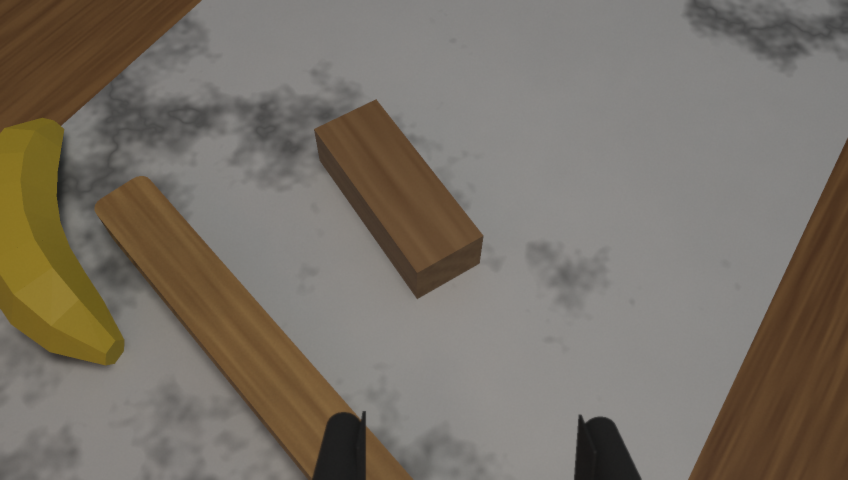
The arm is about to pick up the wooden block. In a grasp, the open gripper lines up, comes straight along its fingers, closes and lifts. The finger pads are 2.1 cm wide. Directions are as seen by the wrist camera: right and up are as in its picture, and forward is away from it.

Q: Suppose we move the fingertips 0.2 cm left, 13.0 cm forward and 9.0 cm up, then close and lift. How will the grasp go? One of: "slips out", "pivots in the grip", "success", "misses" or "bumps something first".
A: misses

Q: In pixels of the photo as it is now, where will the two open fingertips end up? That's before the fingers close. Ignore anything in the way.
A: (386, 117) and (502, 119)

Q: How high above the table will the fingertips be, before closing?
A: 4.6 cm

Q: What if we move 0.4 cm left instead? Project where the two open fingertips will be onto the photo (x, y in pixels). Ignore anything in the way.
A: (345, 457) and (555, 461)

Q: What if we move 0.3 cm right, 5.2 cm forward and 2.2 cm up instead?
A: (391, 321) and (549, 324)

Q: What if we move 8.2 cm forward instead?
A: (385, 383) and (524, 386)

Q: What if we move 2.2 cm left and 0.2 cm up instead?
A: (257, 445) and (466, 449)

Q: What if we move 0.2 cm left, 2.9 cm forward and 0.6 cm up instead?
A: (364, 399) and (542, 402)

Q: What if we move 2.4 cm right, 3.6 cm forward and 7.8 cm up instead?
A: (472, 109) and (643, 112)

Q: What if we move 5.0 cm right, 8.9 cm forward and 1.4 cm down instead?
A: (544, 423) and (679, 425)
